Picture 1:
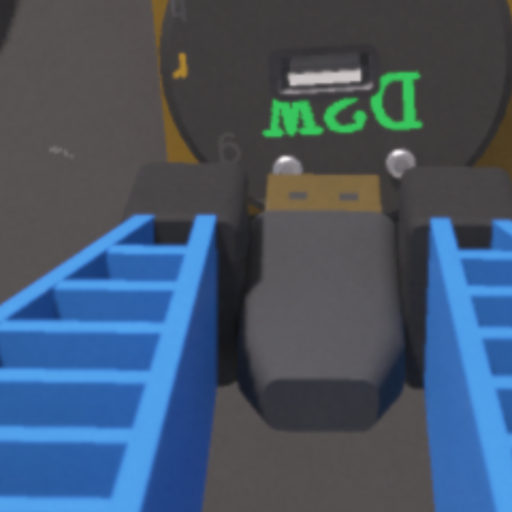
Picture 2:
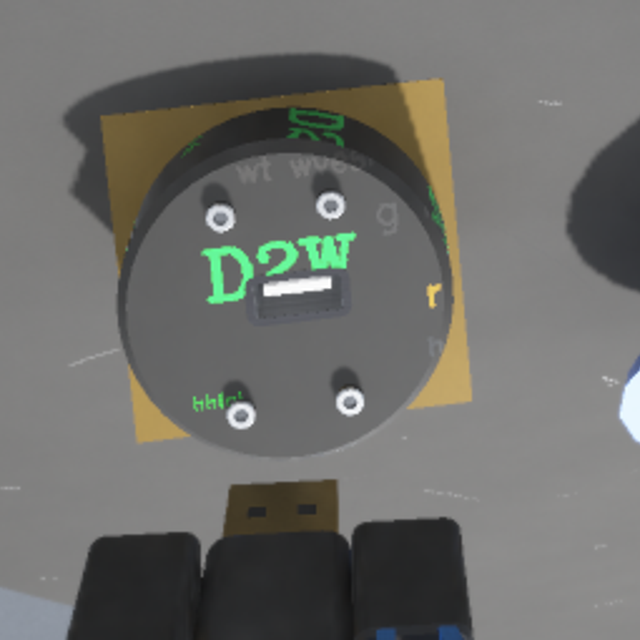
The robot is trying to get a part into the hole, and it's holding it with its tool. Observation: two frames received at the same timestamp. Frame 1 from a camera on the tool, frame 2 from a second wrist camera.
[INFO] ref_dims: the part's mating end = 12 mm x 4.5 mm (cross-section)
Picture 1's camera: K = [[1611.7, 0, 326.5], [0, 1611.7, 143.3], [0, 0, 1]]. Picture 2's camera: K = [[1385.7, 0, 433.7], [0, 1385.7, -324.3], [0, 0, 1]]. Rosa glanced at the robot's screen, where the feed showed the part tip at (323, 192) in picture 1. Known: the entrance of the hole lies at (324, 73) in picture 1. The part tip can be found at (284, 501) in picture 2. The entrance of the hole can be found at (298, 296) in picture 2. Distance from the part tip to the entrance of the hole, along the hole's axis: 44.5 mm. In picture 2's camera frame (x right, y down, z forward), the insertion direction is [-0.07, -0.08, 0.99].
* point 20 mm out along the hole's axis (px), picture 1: (323, 118)
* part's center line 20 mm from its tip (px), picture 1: (322, 281)
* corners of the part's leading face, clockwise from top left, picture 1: (268, 172), (379, 174), (378, 212), (268, 210)
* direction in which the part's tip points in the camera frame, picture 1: [0.00, -0.40, 0.92]
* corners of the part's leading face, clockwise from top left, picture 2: (229, 483), (338, 477), (339, 518), (229, 524)
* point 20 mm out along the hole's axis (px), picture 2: (293, 378)
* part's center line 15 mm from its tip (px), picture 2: (277, 588)
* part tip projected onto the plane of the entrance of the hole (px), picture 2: (297, 292)
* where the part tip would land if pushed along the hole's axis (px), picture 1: (325, 78)

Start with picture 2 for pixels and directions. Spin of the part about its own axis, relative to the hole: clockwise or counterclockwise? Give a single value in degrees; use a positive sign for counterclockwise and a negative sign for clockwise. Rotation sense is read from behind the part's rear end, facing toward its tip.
-4

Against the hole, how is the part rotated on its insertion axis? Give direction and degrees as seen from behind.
Clockwise 4°

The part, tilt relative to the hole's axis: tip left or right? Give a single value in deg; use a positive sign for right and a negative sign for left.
0

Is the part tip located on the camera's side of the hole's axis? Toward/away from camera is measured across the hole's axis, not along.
yes

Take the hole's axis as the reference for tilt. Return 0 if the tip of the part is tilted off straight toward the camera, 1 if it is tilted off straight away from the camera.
1
